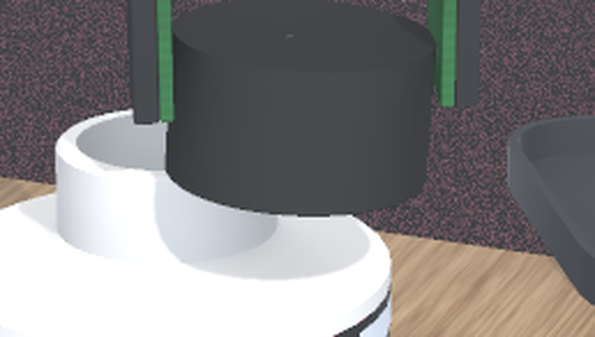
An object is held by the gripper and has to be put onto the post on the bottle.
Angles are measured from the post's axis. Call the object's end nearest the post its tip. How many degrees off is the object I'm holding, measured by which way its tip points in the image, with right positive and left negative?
-3°

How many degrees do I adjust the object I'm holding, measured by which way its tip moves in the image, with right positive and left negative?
3°

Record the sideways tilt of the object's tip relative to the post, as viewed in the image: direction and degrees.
Left, 3°

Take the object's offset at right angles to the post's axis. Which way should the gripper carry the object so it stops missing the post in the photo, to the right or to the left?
It should carry it to the left.

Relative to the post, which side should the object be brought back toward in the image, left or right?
Left

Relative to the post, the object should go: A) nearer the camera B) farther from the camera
B

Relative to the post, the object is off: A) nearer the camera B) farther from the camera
A

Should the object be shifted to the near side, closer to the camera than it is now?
No
